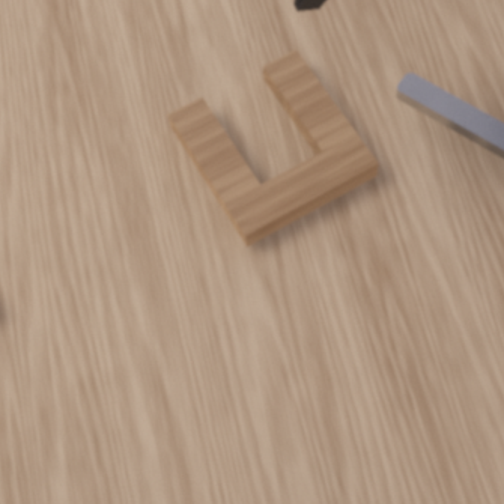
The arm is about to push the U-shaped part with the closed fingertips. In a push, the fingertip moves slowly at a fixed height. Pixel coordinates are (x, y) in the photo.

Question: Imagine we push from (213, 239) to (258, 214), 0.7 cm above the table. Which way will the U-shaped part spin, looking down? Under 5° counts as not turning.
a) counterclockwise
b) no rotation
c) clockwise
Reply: a
